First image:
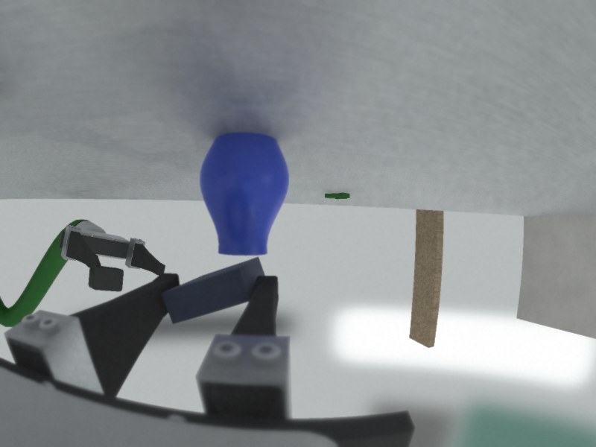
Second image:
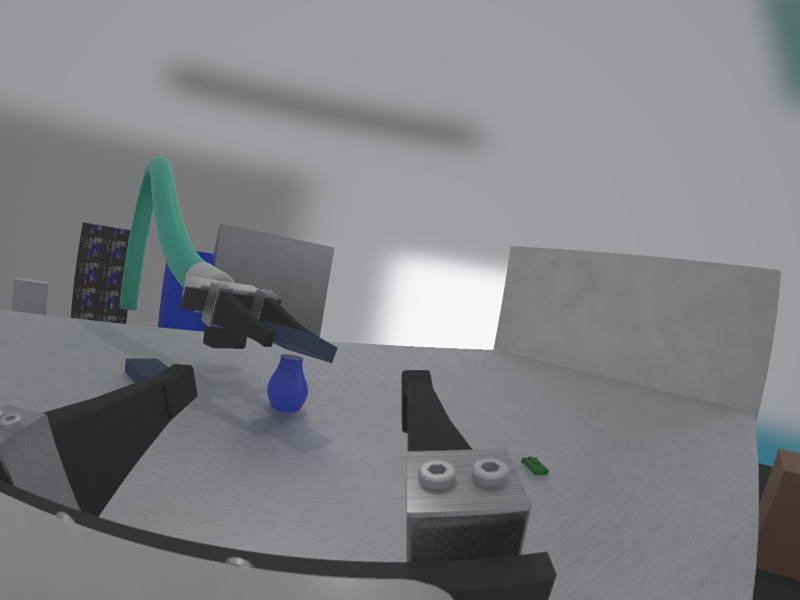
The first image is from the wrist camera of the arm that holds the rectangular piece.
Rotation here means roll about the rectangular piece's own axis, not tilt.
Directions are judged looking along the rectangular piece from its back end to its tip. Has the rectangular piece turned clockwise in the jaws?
no
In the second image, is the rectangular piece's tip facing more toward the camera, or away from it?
toward
